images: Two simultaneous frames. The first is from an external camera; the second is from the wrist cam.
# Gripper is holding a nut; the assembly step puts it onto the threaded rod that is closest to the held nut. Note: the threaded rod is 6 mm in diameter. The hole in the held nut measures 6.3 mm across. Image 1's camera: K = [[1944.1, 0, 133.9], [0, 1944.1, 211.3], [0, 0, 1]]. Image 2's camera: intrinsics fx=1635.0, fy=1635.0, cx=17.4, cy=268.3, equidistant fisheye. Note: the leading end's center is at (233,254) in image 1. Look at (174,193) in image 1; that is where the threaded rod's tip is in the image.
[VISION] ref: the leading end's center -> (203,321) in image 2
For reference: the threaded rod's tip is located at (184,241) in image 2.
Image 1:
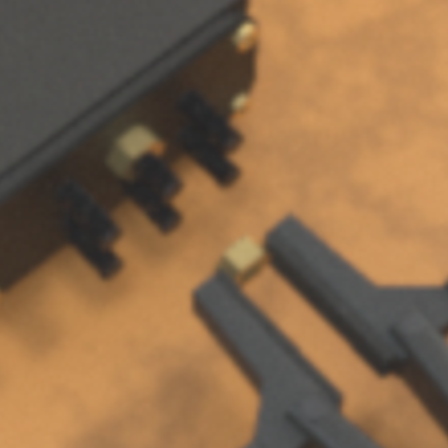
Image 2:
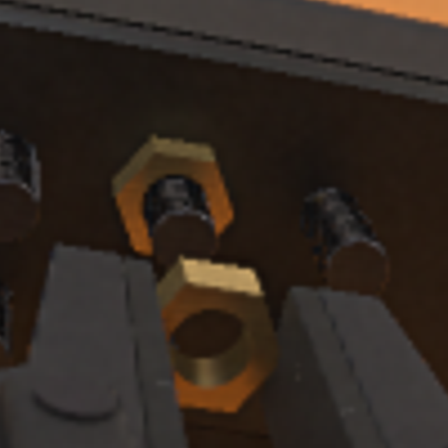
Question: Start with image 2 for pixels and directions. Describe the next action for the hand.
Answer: It's lined up and straight, so slide it straight on.
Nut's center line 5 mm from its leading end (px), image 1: (251,272)
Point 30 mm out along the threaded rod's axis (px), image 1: (278,300)
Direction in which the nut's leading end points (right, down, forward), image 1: [-0.65, -0.68, 0.35]
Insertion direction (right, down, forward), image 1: [-0.65, -0.68, 0.35]
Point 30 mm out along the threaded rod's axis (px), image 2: (222,392)
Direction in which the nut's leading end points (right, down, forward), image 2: [0.01, -0.36, 0.93]
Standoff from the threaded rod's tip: 17 mm
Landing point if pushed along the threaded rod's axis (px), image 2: (183,242)
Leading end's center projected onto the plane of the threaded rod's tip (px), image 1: (174,193)
